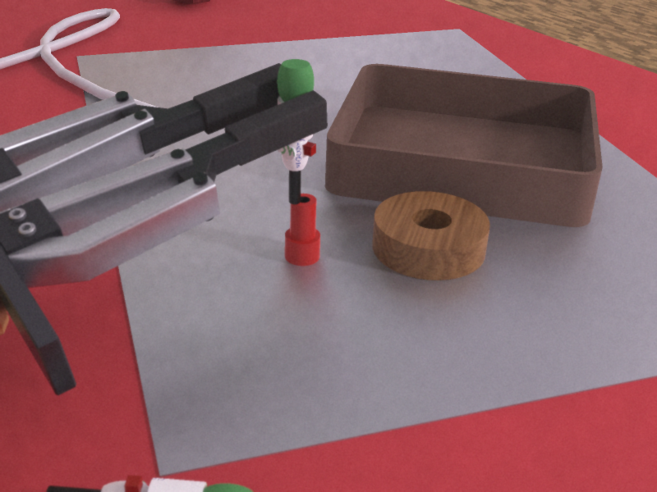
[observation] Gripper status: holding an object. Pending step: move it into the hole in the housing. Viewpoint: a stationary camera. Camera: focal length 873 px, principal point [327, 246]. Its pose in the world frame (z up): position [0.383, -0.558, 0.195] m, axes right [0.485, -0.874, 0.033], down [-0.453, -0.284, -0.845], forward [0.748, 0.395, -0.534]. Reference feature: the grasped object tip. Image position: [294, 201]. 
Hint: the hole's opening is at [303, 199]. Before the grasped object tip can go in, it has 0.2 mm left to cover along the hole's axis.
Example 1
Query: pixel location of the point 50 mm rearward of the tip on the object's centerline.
[295, 78]
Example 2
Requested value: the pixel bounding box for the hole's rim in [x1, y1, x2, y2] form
[296, 196, 310, 202]
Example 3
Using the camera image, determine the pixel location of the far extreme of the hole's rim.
[303, 196]
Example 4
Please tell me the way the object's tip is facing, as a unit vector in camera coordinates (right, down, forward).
[-0.03, 0.85, 0.53]
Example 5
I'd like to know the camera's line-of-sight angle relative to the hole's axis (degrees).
61°
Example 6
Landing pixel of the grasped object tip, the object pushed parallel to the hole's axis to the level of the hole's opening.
[294, 202]
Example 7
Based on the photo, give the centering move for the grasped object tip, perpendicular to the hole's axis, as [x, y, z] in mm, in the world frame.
[3.6, -1.8, 0.0]
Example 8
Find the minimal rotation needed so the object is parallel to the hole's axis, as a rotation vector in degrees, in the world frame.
[1, 0, 0]
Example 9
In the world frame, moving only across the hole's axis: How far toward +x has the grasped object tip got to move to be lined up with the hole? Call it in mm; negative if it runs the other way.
3.6
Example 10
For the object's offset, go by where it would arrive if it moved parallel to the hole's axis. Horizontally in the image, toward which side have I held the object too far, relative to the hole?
The left.
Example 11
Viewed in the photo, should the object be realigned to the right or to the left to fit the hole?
Right
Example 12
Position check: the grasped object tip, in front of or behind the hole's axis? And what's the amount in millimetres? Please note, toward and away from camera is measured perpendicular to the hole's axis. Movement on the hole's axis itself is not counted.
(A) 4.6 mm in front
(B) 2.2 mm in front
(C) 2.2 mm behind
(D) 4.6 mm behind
B
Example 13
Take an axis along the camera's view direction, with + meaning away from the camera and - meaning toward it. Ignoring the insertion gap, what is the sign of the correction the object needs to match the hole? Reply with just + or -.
+
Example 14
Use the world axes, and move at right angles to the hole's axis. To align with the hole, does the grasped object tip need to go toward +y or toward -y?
-y
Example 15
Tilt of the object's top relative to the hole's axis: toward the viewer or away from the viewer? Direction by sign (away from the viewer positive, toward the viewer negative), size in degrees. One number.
1
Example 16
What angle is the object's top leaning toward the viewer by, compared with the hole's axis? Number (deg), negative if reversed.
-1
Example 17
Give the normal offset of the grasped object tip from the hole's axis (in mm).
4.0 mm
